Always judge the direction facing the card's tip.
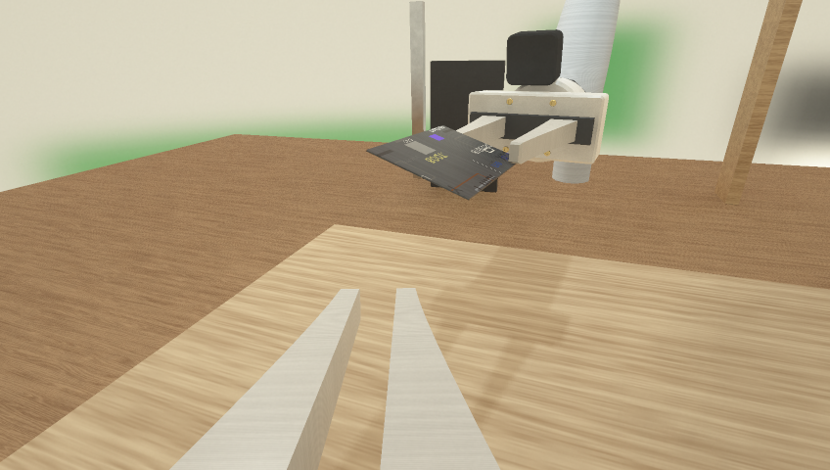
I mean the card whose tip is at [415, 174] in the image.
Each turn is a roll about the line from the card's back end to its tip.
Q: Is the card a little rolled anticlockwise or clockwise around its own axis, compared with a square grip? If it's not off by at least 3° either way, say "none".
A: clockwise
